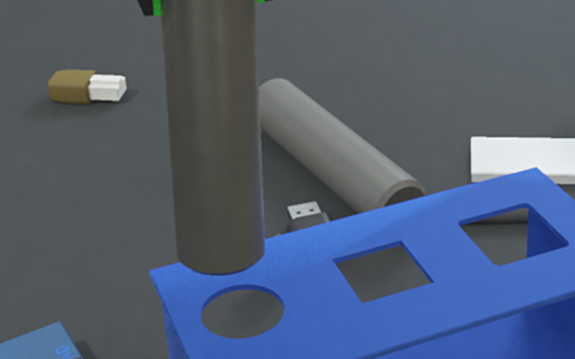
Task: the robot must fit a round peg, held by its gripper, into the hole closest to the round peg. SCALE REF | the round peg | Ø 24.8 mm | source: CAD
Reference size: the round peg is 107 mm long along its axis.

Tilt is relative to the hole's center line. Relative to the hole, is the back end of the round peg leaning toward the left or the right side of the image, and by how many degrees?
Toward the right side, 3 degrees
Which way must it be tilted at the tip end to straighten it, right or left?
right
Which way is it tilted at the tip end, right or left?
left
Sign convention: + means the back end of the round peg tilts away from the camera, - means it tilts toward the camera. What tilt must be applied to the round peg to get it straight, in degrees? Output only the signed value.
-9
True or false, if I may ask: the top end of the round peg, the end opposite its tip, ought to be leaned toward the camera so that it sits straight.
True
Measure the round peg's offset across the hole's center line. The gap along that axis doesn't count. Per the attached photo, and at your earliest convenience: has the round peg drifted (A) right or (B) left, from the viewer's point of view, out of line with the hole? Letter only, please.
B
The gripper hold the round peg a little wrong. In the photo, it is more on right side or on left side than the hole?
Left side
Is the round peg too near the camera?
Yes
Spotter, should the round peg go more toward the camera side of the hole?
No
